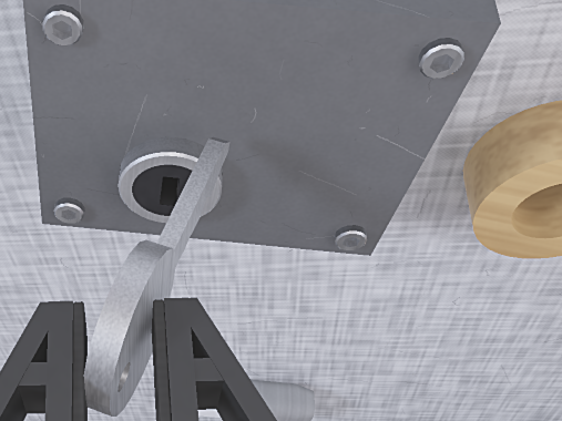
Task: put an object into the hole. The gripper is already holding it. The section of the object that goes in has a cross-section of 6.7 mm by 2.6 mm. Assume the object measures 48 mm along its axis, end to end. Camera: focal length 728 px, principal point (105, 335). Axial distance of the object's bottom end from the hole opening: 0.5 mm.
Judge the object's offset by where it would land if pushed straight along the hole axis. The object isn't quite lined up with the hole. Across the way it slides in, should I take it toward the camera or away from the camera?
away
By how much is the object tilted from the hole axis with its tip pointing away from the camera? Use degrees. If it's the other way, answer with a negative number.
1
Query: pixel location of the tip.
(221, 144)
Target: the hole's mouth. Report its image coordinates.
(169, 191)
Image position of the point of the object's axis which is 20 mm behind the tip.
(175, 239)
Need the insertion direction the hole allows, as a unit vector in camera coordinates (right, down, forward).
[0.11, -0.86, 0.50]
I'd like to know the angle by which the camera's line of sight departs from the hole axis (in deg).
48
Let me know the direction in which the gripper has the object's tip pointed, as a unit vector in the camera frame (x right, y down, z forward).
[0.40, -0.79, 0.47]
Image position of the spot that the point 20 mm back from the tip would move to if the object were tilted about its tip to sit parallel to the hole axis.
(217, 248)
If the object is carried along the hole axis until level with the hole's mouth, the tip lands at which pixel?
(221, 141)
